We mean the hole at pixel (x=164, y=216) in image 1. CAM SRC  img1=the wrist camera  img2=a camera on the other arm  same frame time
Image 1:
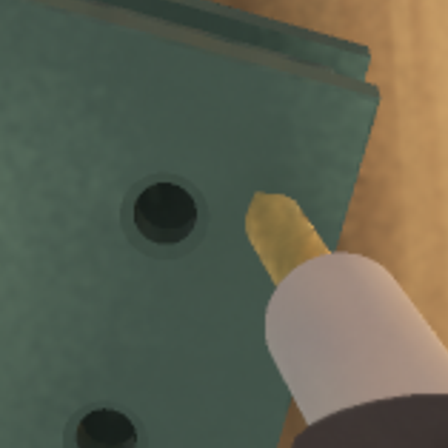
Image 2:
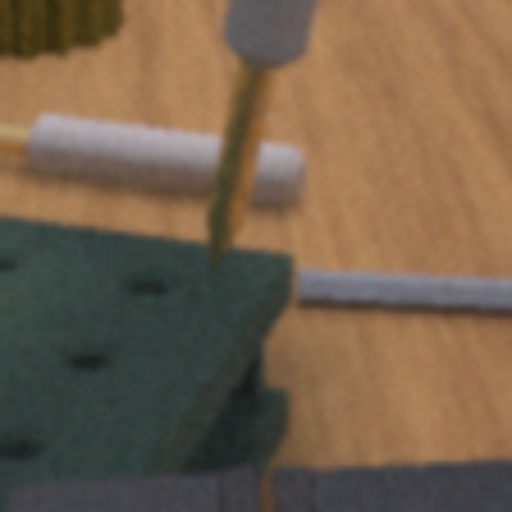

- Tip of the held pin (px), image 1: (257, 196)
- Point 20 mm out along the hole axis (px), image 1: (152, 274)
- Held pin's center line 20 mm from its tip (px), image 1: (300, 265)
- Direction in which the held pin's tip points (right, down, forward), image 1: [-0.20, -0.42, 0.88]
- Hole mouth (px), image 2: (149, 282)
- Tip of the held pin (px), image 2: (213, 270)
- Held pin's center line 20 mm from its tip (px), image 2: (242, 139)
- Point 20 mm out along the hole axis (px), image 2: (147, 145)
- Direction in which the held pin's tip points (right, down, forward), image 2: [-0.19, 0.79, 0.59]
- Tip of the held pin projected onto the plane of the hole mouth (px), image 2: (213, 277)
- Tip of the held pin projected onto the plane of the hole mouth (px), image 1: (257, 194)
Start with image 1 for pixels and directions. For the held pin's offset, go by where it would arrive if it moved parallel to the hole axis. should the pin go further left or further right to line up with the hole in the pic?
further left
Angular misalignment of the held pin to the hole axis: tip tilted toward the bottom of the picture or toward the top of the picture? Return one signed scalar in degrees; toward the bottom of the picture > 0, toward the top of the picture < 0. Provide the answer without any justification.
-4
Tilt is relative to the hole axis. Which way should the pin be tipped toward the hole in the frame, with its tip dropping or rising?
dropping
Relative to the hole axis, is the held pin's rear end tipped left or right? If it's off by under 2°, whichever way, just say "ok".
Right
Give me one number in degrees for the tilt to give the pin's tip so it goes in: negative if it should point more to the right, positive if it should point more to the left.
-11°
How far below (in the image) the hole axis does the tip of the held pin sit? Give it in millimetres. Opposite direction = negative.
-2.1
